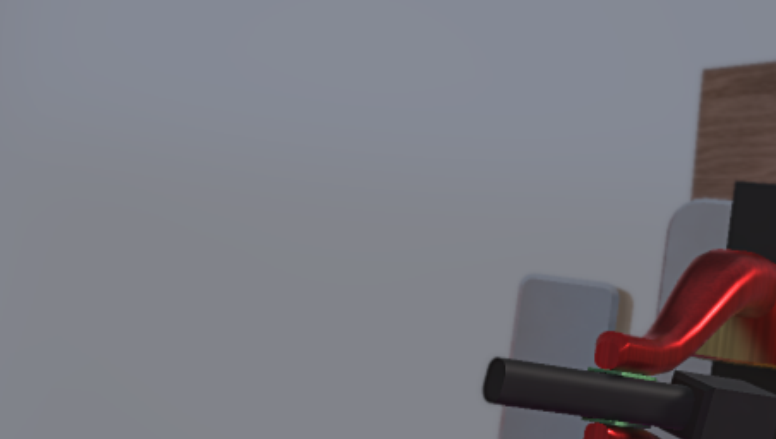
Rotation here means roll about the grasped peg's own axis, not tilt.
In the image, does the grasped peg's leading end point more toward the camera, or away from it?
Toward

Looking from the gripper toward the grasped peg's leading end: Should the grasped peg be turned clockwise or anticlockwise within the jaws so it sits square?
Clockwise
